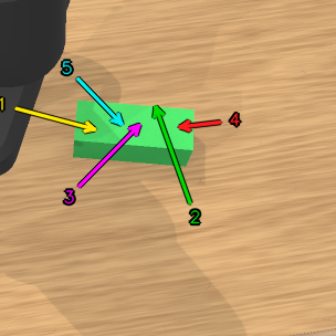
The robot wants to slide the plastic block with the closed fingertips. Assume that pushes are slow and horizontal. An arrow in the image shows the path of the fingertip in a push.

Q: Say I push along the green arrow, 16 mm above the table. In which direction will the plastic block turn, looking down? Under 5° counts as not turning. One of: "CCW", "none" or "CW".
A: CCW
